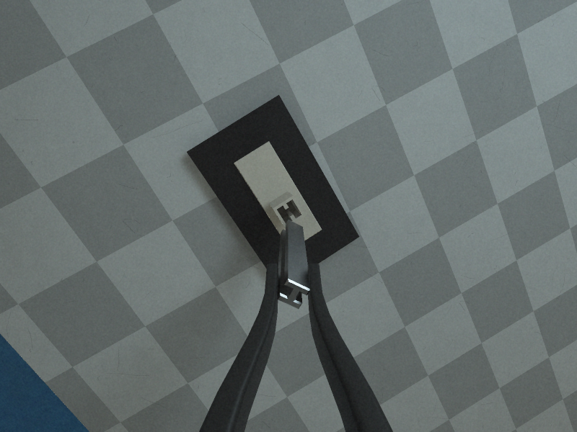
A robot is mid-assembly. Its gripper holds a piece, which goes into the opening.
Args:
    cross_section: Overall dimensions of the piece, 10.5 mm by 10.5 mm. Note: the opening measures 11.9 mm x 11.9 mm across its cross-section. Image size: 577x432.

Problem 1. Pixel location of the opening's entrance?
[289, 212]

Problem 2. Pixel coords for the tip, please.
[291, 229]

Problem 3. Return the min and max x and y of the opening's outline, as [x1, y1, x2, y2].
[277, 200, 300, 224]

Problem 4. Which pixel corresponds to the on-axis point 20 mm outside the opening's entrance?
[295, 218]

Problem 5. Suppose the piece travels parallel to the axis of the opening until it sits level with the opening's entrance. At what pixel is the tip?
[290, 228]

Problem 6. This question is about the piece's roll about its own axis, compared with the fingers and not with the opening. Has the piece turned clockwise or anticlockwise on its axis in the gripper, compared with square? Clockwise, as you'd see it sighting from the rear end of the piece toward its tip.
clockwise

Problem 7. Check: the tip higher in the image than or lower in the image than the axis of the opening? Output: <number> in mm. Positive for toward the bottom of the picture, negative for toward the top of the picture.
10.8

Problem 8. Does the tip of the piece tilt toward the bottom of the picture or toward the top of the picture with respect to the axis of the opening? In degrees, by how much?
up, 7°

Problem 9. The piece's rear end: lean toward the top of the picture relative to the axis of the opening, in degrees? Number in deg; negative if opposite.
-7

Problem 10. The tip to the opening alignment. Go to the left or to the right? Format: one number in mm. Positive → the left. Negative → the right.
0.9

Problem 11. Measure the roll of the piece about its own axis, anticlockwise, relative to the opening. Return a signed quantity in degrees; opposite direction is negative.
31

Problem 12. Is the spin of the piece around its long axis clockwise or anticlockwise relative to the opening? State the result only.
anticlockwise

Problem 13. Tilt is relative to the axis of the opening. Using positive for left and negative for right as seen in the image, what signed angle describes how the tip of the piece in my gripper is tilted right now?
-10°
